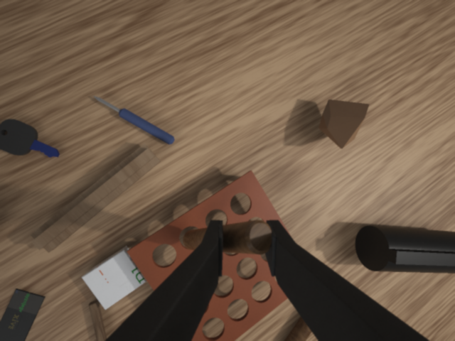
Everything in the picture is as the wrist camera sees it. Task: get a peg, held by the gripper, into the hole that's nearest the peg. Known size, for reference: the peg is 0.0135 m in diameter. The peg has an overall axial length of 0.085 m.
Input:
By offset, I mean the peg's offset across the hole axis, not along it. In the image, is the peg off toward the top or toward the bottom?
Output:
Top
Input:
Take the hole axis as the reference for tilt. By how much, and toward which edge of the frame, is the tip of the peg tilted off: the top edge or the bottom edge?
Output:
14° toward the bottom edge
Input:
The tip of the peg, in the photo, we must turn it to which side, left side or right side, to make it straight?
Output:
right
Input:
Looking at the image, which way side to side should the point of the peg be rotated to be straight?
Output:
Right
